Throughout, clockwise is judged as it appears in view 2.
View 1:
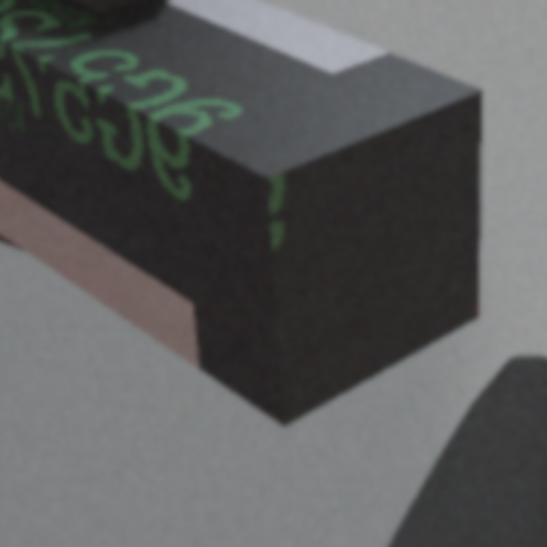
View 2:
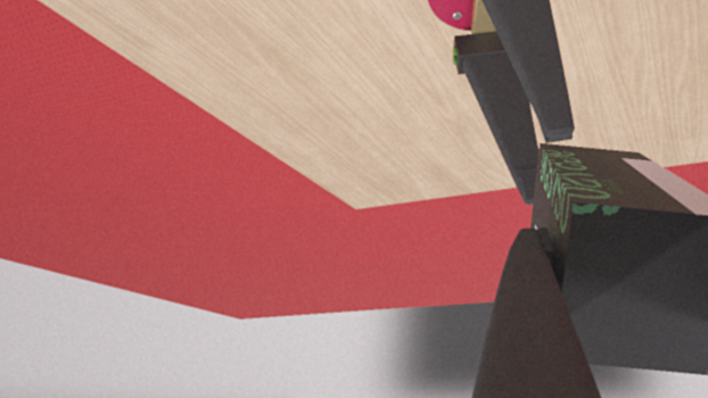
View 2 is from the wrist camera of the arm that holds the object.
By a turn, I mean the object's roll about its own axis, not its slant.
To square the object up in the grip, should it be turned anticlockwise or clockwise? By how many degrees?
anticlockwise, 6 degrees
